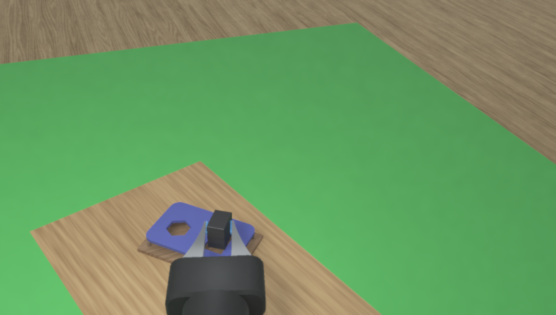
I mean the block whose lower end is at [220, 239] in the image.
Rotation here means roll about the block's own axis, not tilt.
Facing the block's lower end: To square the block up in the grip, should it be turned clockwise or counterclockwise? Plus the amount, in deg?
17 degrees clockwise
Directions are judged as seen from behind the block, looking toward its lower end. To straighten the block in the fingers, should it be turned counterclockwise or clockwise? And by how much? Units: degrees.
17 degrees counterclockwise
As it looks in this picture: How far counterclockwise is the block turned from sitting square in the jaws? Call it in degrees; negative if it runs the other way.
-17
